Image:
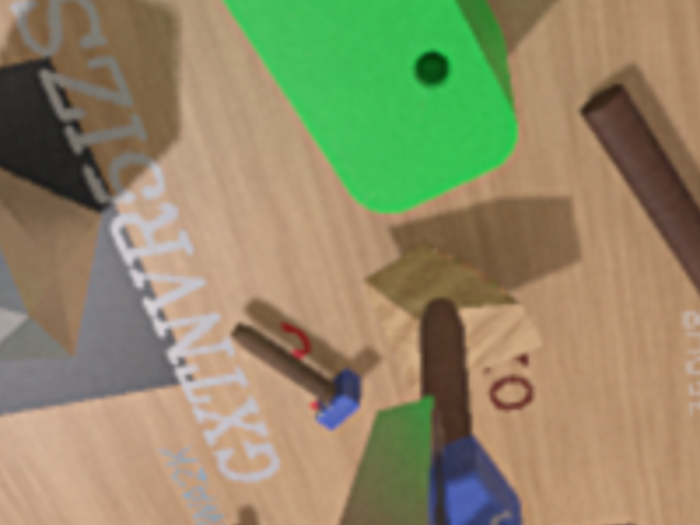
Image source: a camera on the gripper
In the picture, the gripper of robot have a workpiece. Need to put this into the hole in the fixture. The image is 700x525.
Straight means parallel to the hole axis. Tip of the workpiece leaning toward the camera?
Yes
